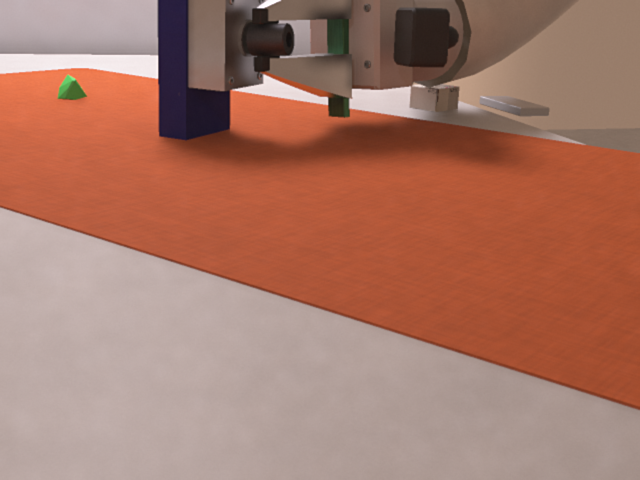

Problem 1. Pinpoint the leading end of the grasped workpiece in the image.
(253,39)
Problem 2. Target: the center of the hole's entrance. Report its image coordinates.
(250,38)
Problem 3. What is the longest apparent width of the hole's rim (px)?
33 px
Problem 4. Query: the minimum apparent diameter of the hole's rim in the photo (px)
16 px
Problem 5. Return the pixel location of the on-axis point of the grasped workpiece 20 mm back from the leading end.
(284,39)
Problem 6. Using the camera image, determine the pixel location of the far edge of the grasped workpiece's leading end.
(259,40)
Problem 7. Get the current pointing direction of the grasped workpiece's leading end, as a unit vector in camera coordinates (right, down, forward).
[-0.94, -0.07, 0.34]
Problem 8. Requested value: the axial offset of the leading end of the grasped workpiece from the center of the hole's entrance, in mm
1 mm
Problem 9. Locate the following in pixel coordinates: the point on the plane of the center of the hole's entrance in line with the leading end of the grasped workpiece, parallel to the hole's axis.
(251,39)
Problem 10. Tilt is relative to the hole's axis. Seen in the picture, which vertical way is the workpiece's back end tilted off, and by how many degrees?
Up, 4.7°
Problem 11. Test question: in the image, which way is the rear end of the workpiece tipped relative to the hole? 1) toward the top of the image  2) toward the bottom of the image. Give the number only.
1
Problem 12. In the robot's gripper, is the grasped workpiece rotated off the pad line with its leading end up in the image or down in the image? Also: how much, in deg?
0.0°
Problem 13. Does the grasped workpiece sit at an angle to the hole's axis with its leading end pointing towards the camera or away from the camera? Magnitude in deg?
Towards, 6.1°
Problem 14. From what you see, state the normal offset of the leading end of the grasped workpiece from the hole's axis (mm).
1 mm
